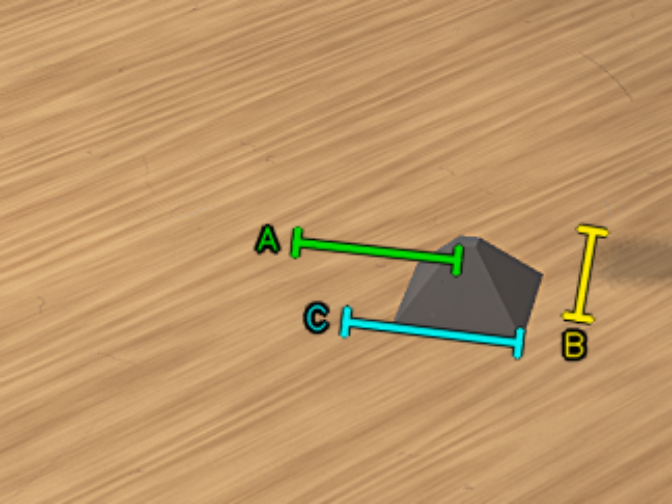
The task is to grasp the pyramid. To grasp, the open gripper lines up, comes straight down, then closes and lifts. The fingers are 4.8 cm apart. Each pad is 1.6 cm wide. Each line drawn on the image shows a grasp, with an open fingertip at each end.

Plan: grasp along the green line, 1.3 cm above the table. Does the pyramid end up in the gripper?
No.
